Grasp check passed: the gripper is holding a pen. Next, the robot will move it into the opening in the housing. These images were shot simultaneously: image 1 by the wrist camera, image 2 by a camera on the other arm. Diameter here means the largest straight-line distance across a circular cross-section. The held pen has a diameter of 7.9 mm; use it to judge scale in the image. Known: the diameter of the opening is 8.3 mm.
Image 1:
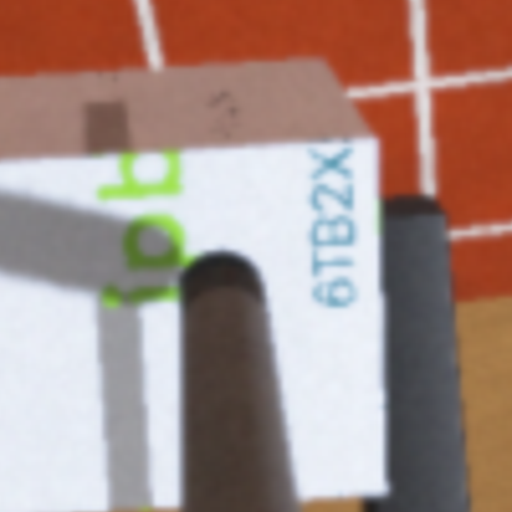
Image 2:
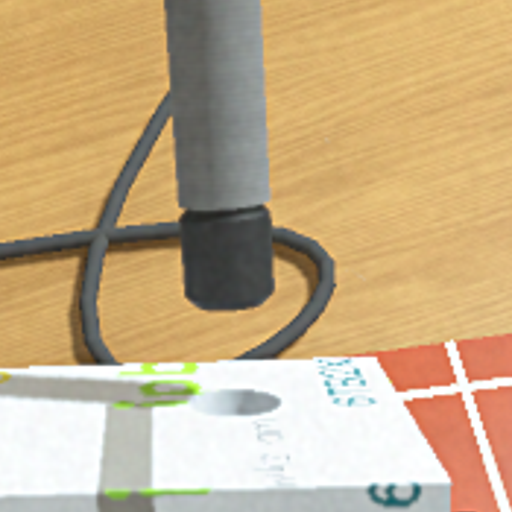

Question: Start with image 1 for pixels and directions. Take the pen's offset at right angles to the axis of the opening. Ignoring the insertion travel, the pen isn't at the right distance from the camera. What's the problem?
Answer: It's too close to the camera.
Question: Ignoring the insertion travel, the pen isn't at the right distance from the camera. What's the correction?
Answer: Move it farther from the camera.
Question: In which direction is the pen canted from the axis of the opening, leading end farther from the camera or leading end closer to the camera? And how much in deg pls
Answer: Farther, 2°
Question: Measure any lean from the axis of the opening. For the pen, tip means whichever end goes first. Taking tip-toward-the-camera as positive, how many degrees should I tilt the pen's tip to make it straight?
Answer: 2 degrees
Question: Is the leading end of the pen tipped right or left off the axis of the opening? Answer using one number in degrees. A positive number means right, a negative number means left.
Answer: 2
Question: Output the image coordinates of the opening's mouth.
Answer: (220, 293)
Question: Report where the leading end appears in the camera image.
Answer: (223, 306)
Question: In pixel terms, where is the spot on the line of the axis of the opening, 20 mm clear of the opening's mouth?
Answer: (236, 357)
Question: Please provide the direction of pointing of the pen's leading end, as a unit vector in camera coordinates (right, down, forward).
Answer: [0.01, -0.28, 0.96]
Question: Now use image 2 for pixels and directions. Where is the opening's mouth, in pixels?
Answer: (235, 402)
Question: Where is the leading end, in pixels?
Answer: (230, 304)
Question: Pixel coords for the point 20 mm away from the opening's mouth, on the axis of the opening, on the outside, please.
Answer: (232, 176)
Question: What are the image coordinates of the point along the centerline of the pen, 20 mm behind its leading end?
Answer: (216, 69)
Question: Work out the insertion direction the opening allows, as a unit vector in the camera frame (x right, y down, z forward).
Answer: [0.04, 0.95, 0.31]
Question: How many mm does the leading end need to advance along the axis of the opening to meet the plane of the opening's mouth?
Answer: 8.7 mm
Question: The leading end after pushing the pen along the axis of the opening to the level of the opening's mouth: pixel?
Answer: (231, 398)
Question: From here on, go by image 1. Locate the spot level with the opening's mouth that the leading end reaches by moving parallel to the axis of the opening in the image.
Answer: (217, 280)
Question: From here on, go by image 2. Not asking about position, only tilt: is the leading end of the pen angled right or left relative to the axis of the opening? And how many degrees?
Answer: Right, 3°
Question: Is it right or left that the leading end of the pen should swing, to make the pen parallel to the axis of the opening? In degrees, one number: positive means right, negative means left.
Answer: -3
